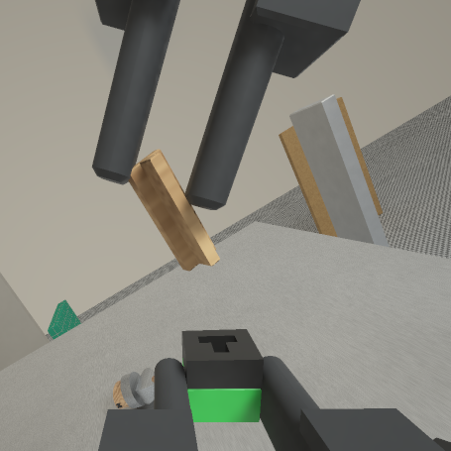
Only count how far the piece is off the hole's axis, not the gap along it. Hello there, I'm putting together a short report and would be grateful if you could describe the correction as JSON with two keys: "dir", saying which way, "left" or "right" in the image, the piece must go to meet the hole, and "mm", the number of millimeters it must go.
{"dir": "right", "mm": 4.4}
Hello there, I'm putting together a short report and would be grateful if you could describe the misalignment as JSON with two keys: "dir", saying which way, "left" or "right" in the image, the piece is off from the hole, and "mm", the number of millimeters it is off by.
{"dir": "left", "mm": 4.4}
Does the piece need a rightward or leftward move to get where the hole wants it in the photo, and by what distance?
Rightward, 4.4 mm
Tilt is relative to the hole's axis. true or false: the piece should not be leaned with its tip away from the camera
true
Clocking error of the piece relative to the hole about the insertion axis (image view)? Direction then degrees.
CCW 25 deg
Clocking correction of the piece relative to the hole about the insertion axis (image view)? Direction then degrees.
CW 25 deg
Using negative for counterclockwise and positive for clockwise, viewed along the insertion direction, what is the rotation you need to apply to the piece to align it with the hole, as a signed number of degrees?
+25°
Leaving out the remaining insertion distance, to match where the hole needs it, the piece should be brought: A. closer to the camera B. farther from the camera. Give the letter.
B
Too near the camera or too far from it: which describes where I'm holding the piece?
Too near the camera.
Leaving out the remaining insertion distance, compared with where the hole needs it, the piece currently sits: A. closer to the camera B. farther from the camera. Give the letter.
A
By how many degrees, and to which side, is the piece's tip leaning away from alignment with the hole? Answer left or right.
27 degrees, right
